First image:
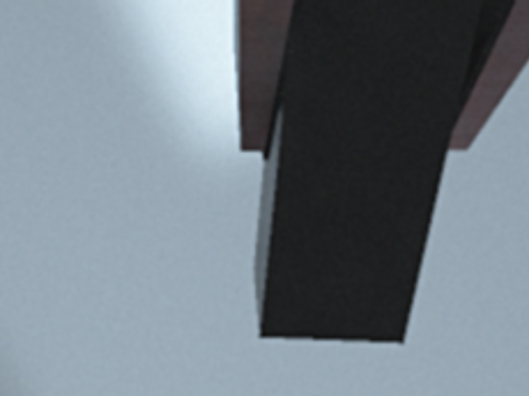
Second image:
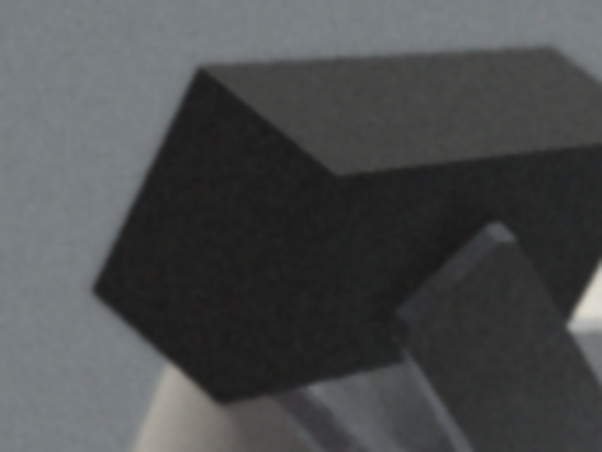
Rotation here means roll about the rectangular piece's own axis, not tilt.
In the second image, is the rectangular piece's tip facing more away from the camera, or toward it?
Toward
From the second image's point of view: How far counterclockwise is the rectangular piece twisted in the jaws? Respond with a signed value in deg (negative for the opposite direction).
5
